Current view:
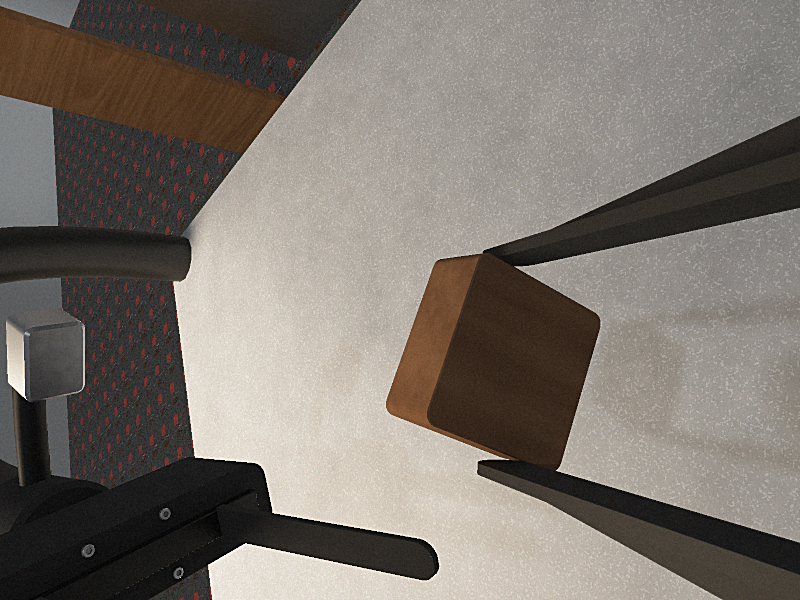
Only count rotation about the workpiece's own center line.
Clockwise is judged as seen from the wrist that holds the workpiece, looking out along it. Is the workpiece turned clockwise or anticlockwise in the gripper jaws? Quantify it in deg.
Clockwise, 19°
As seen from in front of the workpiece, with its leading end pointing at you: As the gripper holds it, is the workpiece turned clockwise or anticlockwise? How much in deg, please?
Anticlockwise, 19°
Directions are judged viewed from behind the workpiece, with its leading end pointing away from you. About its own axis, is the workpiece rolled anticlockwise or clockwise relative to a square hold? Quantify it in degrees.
Clockwise, 19°
